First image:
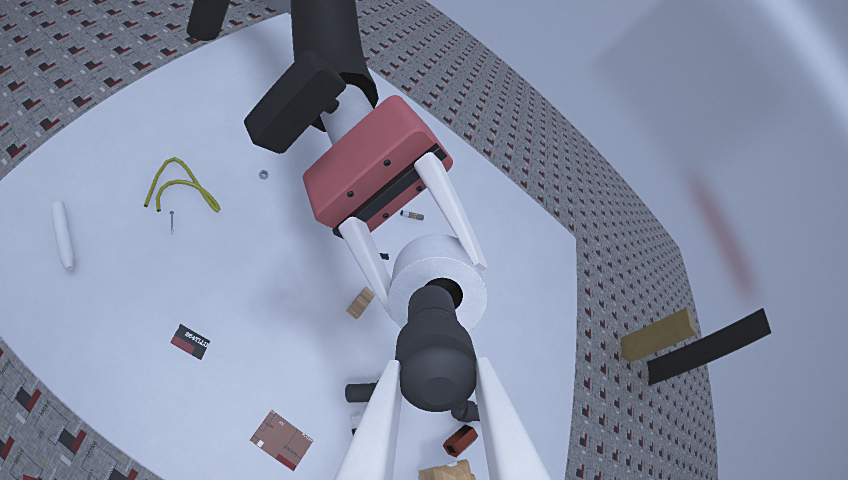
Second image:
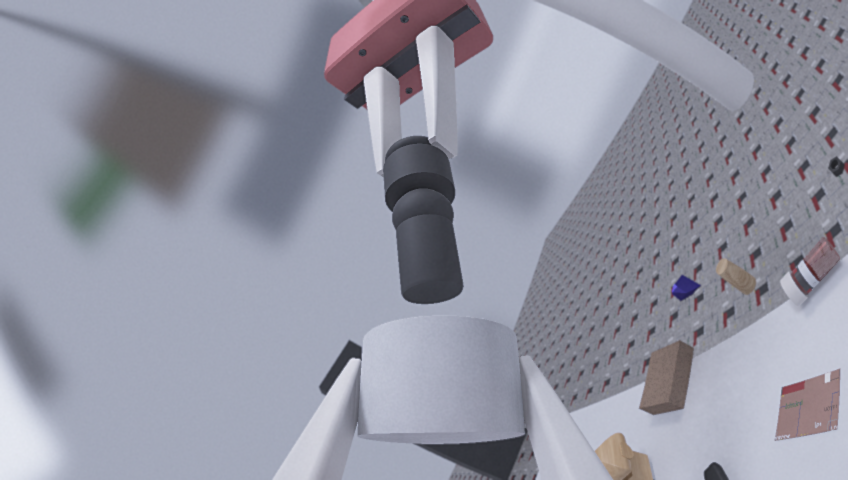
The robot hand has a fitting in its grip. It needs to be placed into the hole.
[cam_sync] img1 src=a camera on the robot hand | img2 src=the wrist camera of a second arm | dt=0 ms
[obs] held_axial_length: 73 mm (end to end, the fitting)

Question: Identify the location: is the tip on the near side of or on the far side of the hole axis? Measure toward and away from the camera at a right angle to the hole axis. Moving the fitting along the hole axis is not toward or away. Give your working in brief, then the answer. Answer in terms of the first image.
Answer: The first image: tip at [430, 305], hole at [441, 296]
The second image: tip at [432, 293], hole at [428, 343]
Let g be the gap along the axis, d the offset away from the first image's camera, and s the offset to the right in the first image
s ≈ -6.0 mm
In the first image it looks 4.3 mm out along the axis: 0.51 g + 0.86 d + 0.02 s = 4.3
In the second image it looks 18.4 mm out along the axis: 0.95 g - 0.25 d - 0.2 s = 18.4
Solving: g = 16.8 mm, d = -4.8 mm
=> near side
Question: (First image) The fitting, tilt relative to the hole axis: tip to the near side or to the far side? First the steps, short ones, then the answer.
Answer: If it were straight, the fitting would be seen about 32° from end-on
It's seen about 24° from end-on
Its tail end leans 32 - 24 = 8° to the near side, so its tip points to the far side
=> far side
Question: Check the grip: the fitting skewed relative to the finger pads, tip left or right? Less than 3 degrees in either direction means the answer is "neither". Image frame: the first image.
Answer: neither
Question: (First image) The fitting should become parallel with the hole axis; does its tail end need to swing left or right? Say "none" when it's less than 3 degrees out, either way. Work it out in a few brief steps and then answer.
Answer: Tip at [430, 305]
50 mm back along its center line: [435, 357]
If it were straight, that would be at [431, 370]
The difference has a component of 4.9 px right
At about 2.51 px/mm, that's 4.9 / 2.51 = 2.0 mm
Its tail end leans asin(2.0 / 50) = 2° that way, so its tip points left
=> none
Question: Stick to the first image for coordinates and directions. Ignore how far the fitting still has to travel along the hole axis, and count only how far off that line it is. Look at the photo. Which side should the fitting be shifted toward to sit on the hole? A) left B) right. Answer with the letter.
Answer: B
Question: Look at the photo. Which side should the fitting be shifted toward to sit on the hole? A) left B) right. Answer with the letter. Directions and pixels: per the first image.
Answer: B
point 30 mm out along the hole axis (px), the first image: [443, 327]
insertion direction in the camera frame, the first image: [0.01, -0.37, 0.93]
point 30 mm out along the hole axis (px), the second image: [428, 272]
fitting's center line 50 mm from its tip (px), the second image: [418, 186]
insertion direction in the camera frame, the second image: [0.00, 0.82, -0.57]
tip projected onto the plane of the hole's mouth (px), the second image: [433, 336]
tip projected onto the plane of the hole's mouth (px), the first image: [430, 289]
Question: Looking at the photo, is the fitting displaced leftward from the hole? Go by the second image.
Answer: No
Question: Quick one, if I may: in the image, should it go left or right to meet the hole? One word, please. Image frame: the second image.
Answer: left
